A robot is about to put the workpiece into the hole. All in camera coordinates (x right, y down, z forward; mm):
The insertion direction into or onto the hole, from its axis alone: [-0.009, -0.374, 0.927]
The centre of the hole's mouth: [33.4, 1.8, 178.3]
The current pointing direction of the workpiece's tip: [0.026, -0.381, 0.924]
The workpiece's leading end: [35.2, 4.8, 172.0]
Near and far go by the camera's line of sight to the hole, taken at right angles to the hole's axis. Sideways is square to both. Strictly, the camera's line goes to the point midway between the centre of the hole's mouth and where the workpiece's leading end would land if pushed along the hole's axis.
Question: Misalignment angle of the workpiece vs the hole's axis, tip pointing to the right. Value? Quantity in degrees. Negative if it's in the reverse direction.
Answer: +2
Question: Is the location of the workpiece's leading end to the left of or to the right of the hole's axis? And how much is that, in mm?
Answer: Right, 1.4 mm
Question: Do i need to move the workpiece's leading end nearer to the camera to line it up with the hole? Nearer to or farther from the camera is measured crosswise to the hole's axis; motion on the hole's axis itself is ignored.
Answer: Yes
